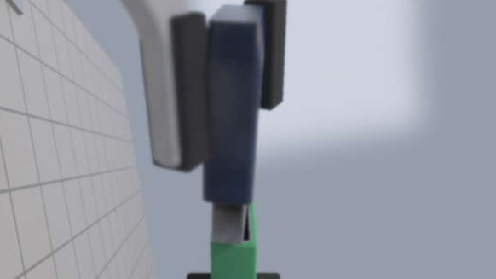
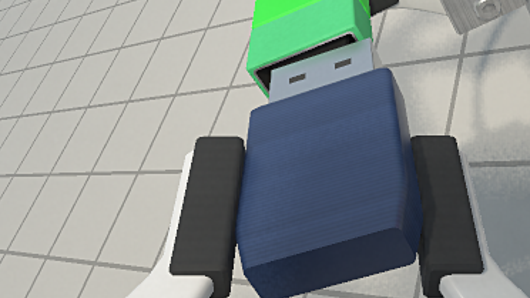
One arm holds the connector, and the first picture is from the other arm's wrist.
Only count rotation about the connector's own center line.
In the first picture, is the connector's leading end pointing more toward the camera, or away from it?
Away

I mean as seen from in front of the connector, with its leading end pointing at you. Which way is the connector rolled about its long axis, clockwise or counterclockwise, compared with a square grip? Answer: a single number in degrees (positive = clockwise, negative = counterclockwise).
21.9

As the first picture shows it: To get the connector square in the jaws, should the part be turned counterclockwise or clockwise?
Clockwise

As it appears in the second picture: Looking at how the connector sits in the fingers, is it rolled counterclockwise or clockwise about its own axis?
Counterclockwise

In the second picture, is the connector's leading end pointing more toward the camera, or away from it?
Away
